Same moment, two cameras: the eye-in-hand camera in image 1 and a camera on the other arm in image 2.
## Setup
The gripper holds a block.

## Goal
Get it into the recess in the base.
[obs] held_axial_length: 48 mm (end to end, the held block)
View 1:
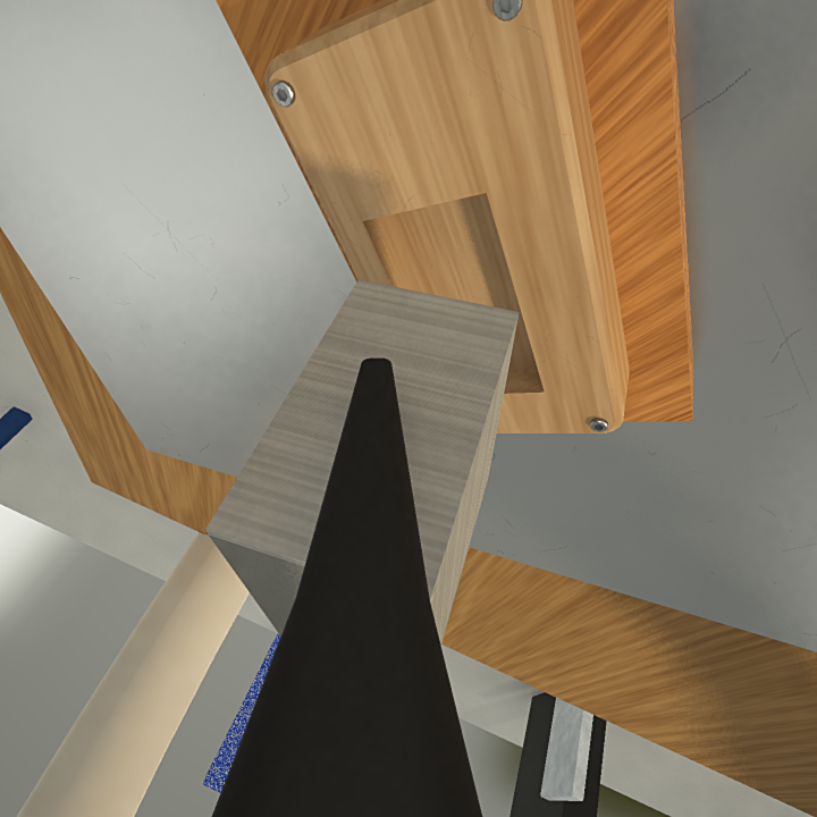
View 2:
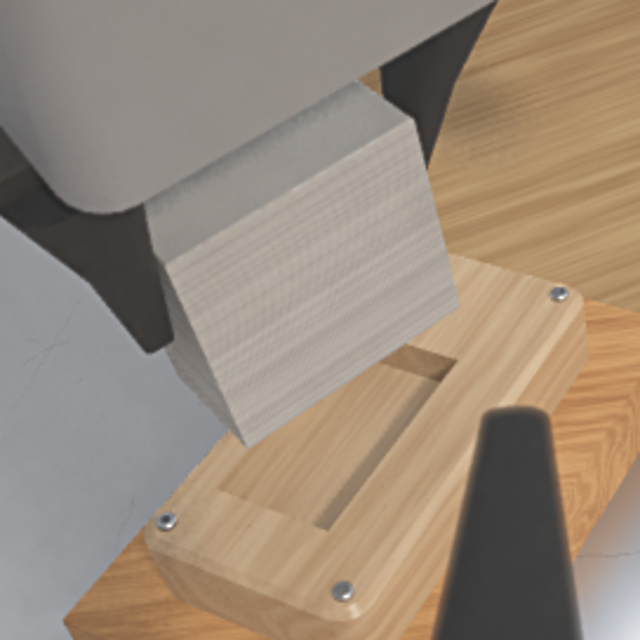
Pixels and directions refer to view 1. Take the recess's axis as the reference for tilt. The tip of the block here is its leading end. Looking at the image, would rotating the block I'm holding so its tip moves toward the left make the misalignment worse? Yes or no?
Yes
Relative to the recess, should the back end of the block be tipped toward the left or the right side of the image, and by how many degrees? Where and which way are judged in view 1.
Toward the left side, 1.8 degrees
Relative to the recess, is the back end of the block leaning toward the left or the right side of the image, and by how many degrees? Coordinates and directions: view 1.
Toward the right side, 1.8 degrees
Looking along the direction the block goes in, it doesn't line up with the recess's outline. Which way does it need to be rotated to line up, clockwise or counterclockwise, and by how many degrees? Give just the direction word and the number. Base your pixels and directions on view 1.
counterclockwise 22.6
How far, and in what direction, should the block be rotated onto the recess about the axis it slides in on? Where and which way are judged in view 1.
22.6 degrees counterclockwise
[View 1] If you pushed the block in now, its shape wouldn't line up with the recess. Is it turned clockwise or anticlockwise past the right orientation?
It's turned clockwise past it.
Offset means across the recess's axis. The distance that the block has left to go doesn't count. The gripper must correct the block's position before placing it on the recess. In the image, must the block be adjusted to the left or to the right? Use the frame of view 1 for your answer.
To the left
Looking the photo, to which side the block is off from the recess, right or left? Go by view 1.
Right
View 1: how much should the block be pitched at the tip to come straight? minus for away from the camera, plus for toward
-2.6°
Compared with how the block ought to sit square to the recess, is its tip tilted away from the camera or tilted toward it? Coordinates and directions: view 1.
Toward it
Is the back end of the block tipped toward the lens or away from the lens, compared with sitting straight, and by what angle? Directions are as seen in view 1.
Away from the lens, 2.6°
